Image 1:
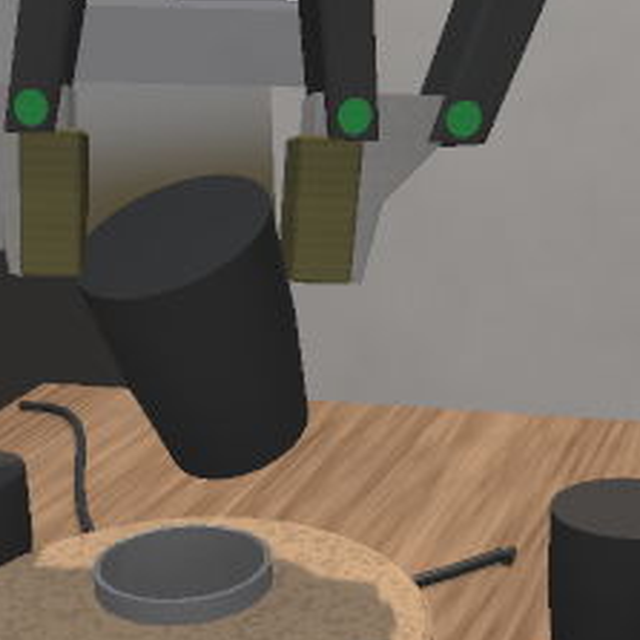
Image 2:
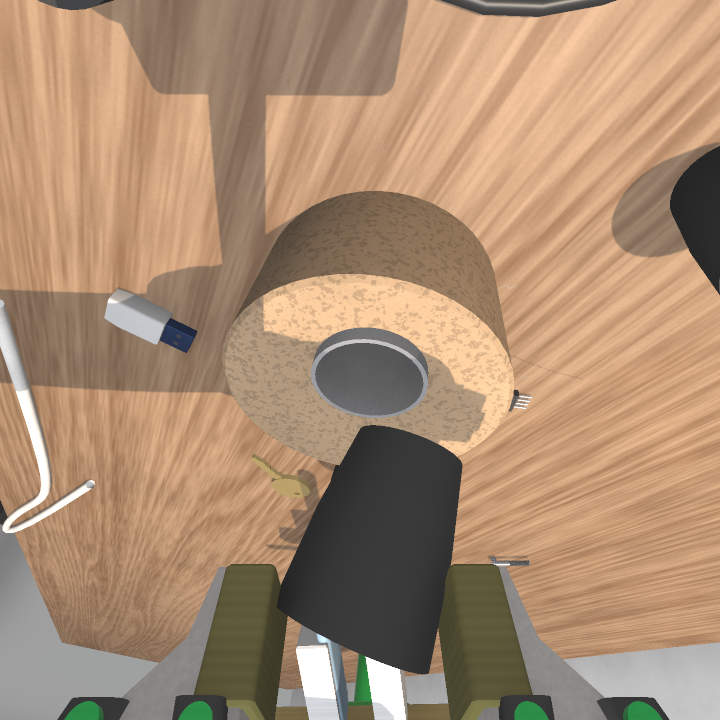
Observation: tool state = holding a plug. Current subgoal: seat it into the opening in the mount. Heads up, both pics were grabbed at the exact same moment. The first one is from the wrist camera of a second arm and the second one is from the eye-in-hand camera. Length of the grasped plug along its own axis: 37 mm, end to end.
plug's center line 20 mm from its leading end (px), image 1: [203, 332]
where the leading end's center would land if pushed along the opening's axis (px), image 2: [412, 378]
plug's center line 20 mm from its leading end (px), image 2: [379, 539]
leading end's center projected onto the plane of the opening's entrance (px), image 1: [245, 547]
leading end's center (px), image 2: [409, 449]
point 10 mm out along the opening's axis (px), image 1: [177, 508]
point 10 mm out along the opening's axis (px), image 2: [364, 411]
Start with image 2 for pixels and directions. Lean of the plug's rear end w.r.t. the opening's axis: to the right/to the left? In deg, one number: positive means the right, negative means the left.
-13.9
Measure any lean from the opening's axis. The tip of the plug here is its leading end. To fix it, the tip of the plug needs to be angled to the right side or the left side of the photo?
It needs to be angled to the left side.
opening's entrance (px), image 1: [181, 560]
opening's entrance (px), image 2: [368, 382]
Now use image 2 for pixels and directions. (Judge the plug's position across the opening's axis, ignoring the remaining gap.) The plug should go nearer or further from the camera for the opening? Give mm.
Further, 3.4 mm.
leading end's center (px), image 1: [238, 430]
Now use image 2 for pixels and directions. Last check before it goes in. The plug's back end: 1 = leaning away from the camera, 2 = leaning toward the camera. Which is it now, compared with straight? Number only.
1
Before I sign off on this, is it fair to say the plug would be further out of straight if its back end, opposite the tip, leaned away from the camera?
Yes
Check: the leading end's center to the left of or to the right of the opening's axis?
right
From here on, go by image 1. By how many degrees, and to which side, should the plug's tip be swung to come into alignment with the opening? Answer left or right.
13.9 degrees, left
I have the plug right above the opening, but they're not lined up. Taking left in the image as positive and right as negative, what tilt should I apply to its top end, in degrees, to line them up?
-13.9°
